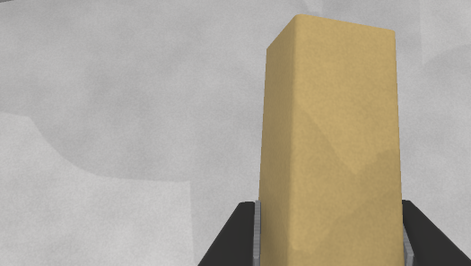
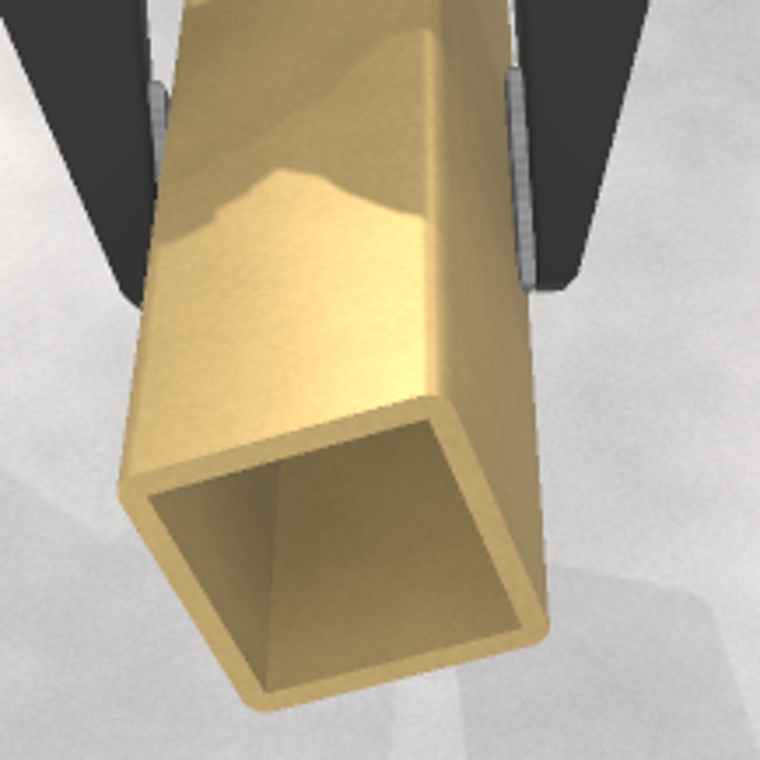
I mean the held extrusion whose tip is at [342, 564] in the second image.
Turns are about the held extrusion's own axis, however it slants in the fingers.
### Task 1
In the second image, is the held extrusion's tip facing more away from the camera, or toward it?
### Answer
Toward

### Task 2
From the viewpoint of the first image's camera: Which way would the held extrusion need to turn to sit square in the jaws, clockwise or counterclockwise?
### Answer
Counterclockwise

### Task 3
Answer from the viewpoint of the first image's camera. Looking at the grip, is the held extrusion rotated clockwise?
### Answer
Yes
